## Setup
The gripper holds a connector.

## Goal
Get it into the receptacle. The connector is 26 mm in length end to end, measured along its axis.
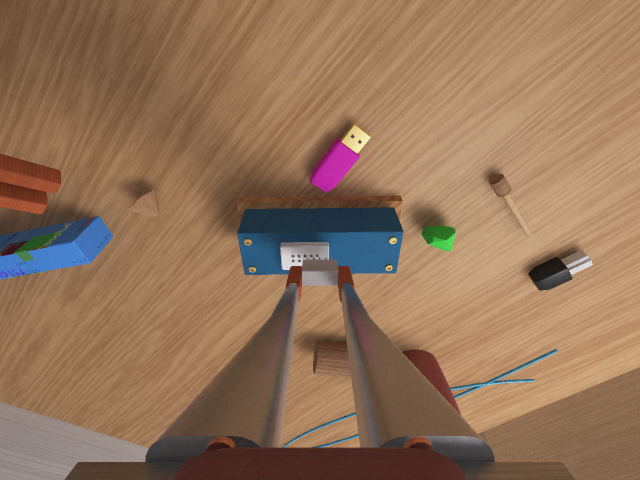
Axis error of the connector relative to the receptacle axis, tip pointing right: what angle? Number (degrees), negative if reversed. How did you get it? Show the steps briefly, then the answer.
Tip at (319, 261)
20 mm back along its center line: (319, 274)
If it were straight, that would be at (320, 285)
The difference has a component of 0.7 px left
At about 1.92 px/mm, that's 0.7 / 1.92 = 0.4 mm
Its tail end leans asin(0.4 / 20) = 1° that way, so its tip points right
Answer: +1
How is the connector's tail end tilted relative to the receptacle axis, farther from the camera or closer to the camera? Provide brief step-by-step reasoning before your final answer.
If it were straight, the connector would be seen about 39° from end-on
It's seen about 19° from end-on
Its tail end leans 39 - 19 = 20° closer to the camera, so its tip points farther from the camera
Answer: closer
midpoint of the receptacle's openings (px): (304, 258)
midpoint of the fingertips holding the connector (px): (319, 273)
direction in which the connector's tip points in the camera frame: [0.00, -0.27, 0.96]
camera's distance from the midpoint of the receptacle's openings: 19.2 cm
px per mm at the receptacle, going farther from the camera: 1.3
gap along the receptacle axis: 2.1 mm
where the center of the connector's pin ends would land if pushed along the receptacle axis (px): (319, 258)
